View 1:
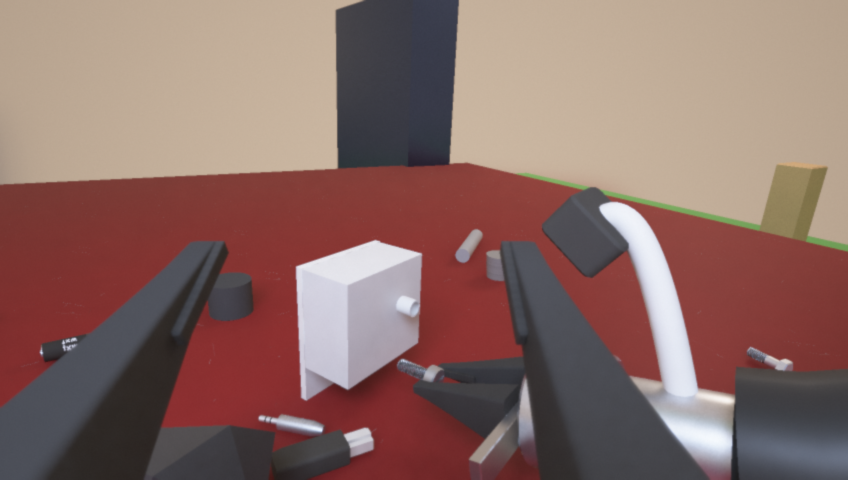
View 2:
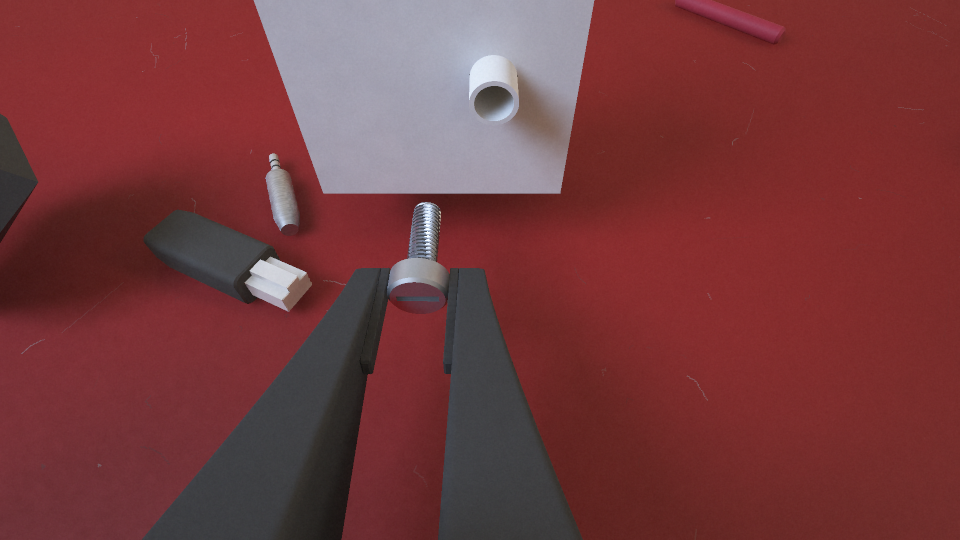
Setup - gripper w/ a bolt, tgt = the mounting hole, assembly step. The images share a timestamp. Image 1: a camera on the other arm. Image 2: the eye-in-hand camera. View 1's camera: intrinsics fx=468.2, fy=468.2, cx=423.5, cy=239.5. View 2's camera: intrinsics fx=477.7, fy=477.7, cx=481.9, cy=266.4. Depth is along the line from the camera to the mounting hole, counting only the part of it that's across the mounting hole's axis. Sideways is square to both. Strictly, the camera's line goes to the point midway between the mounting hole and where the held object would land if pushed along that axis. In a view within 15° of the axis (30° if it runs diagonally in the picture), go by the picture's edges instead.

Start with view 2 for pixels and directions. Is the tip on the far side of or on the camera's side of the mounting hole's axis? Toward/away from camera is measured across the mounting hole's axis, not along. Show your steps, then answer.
View 2: tip at [427, 211], mounting hole at [494, 104]
View 1: tip at [400, 364], mounting hole at [414, 308]
Let g be the gap along the axis, d the offset away from view 2's camera, and s the offset to the right in view 2
s ≈ -15.6 mm
In view 2 it looks 28.1 mm out along the axis: 0.55 g + 0.83 d + 0.1 s = 28.1
In view 1 it looks 3.2 mm out along the axis: 0.85 g + 0.23 d + 0.47 s = 3.2
Solving: g = 3.3 mm, d = 33.5 mm
=> Far side
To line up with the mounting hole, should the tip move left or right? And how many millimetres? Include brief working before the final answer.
Tip at [427, 211], mounting hole at [494, 104]
Gap along the axis ≈ 3.3 mm
Pushed straight in, it lands at [428, 203]
Its miss has a component of 60.2 px left
Scale that way ≈ 3.84 px/mm
Offset = 60.2 / 3.84 = 15.7 mm
=> Right, 15.7 mm
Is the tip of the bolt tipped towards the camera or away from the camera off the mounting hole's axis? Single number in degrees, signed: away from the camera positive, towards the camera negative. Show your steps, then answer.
If it were straight, the bolt would be seen about 46° from end-on
It's seen about 45° from end-on
Its rear end leans 46 - 45 = 1° towards the camera, so its tip points away from the camera
=> 1
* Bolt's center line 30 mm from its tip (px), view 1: [438, 380]
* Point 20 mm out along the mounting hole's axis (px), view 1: [439, 317]
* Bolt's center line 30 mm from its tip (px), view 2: [417, 298]
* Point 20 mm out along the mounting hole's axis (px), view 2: [495, 160]
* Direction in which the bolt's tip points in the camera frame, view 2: [0.01, -0.78, 0.62]
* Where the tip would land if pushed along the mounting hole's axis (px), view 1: [396, 362]
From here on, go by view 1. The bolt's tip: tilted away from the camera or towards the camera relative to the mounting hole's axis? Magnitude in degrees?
Away, 1 degree
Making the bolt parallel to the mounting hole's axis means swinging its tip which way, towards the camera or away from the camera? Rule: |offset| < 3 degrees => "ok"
ok
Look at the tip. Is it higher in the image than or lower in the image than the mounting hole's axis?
Lower
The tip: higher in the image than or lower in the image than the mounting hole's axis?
Lower
